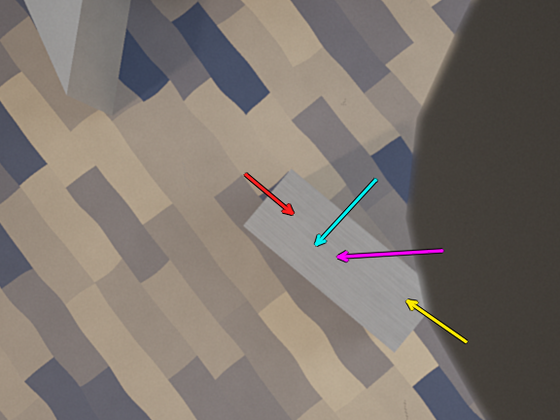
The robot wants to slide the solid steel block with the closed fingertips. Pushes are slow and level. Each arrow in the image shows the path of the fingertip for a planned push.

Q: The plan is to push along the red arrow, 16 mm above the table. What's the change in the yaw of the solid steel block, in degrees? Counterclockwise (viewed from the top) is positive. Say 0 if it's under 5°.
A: 0
